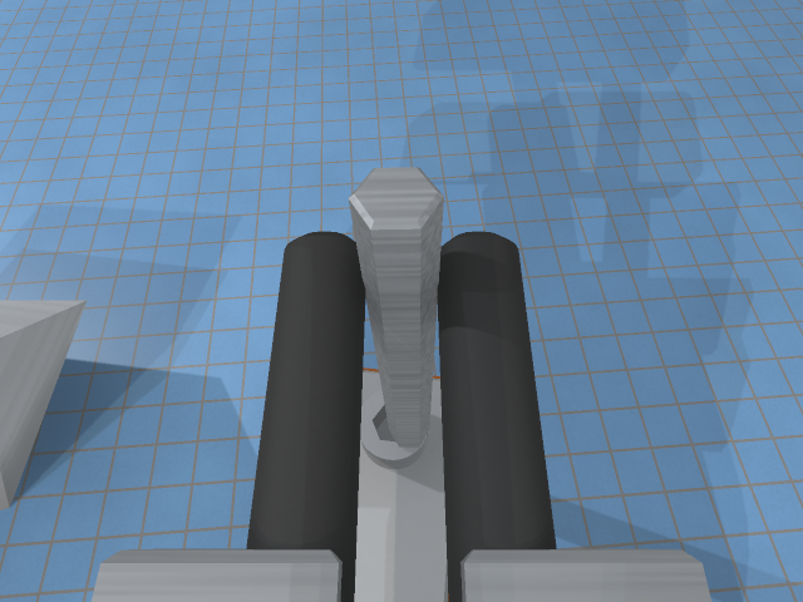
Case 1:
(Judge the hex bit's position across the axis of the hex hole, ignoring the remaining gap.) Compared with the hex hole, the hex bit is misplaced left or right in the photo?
Right
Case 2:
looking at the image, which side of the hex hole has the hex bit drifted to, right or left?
right
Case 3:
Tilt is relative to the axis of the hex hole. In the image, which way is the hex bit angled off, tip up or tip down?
Tip down
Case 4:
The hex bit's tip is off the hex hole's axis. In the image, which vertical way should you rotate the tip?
Up
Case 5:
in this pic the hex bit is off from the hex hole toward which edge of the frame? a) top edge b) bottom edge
b
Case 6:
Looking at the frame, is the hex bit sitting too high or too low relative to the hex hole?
Too low
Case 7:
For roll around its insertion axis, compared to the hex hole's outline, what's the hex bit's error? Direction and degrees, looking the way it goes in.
Counterclockwise 7.1°
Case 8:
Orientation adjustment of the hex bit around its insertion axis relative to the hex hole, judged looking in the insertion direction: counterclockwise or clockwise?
clockwise
